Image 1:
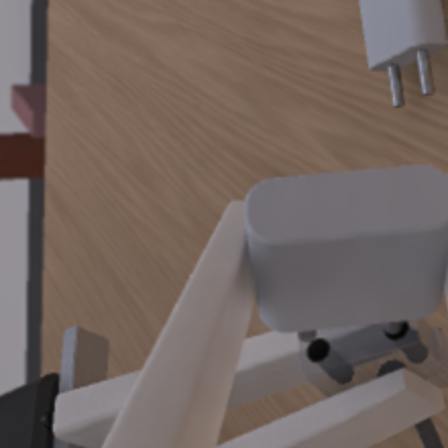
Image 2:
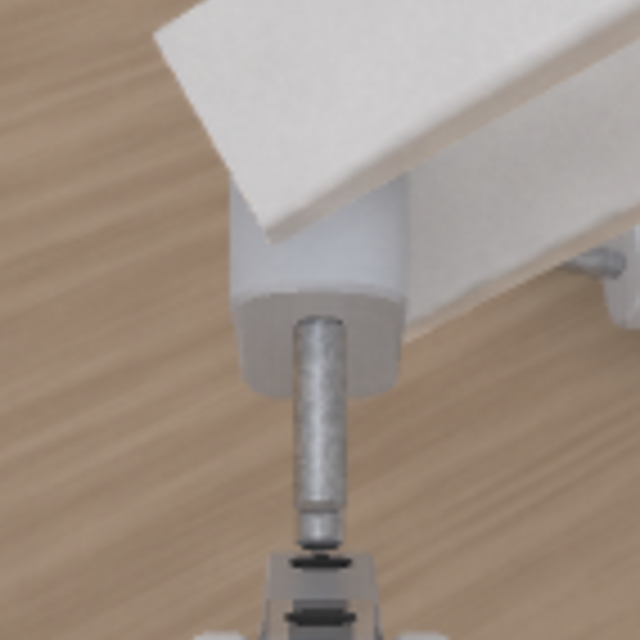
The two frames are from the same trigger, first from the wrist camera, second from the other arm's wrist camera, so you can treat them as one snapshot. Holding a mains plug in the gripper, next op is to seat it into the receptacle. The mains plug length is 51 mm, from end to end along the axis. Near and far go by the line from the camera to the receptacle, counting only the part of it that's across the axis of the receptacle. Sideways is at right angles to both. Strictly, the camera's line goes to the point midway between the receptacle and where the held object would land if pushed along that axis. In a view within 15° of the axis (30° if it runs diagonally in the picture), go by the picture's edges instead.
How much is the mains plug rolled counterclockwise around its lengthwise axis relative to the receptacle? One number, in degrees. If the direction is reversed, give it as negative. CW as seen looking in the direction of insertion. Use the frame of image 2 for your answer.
0

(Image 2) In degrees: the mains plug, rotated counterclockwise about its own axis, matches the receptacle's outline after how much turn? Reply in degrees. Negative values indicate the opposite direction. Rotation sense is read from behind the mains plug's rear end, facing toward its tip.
0

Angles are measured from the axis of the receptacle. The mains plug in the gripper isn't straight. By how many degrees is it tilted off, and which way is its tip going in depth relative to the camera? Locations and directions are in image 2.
22°, tip toward the camera

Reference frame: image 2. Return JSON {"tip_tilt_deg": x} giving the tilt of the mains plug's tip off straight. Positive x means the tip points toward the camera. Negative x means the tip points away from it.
{"tip_tilt_deg": 22}

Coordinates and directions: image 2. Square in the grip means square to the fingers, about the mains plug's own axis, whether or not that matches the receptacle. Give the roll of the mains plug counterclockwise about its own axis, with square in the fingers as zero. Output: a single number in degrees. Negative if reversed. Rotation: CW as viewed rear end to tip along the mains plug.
7

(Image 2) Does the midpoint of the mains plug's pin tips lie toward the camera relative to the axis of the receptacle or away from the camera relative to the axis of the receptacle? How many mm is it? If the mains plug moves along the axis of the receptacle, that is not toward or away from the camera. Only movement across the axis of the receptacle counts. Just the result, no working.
away, 0.3 mm
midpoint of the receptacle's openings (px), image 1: (357, 339)
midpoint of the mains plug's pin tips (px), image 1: (349, 330)
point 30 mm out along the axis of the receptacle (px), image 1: (302, 283)
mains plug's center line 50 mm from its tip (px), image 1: (351, 203)
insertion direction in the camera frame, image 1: [0.35, 0.55, 0.76]
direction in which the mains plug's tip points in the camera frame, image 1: [-0.02, 0.63, 0.78]
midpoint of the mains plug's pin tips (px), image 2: (319, 530)
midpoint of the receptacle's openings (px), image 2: (320, 588)
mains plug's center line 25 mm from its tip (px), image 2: (319, 247)
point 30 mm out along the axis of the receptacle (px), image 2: (320, 234)
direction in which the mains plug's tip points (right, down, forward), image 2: [0.00, 0.98, -0.19]
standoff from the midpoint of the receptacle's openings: 5.0 mm
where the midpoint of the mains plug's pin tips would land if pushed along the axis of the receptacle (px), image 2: (319, 587)
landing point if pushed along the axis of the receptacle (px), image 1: (358, 338)
